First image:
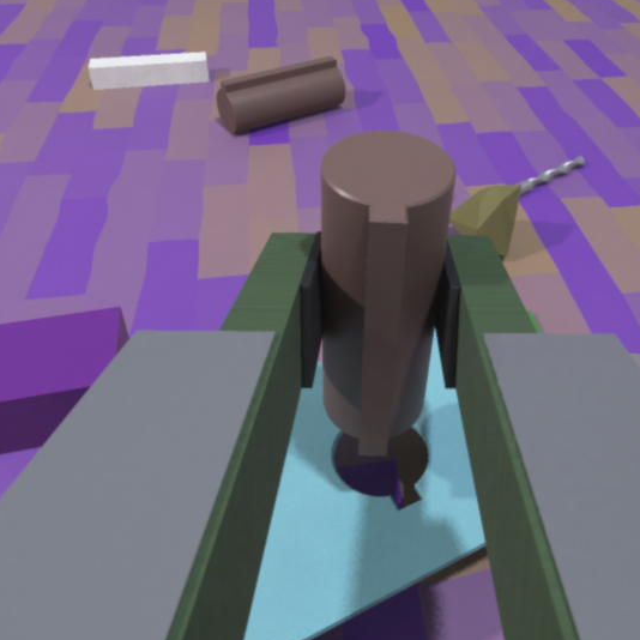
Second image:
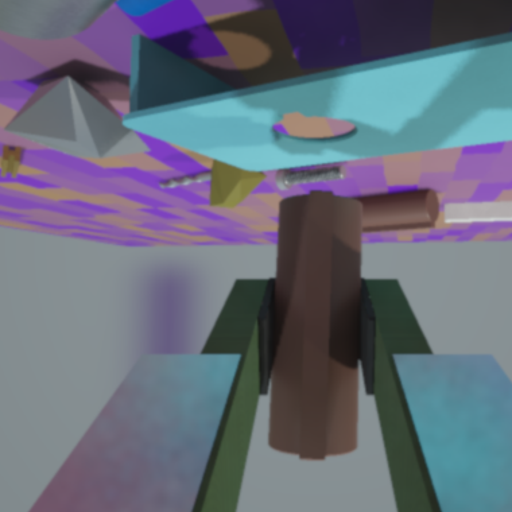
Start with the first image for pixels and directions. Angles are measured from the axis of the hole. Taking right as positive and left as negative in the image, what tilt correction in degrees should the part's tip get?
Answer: 2.0°

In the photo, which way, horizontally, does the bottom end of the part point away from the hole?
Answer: Left

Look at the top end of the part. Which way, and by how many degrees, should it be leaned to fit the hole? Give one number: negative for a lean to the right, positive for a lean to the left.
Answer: +2.0°

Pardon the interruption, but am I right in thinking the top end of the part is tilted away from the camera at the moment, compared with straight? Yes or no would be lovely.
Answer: No

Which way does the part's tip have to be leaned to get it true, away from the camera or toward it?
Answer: Toward

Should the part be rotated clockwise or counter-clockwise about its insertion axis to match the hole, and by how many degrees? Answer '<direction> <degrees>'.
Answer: counter-clockwise 27.1

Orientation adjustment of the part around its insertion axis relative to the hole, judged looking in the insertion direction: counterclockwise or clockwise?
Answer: counterclockwise

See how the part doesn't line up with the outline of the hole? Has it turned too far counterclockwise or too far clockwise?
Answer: clockwise

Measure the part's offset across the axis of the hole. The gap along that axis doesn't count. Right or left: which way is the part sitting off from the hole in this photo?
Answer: left

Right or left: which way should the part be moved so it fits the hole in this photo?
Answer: right
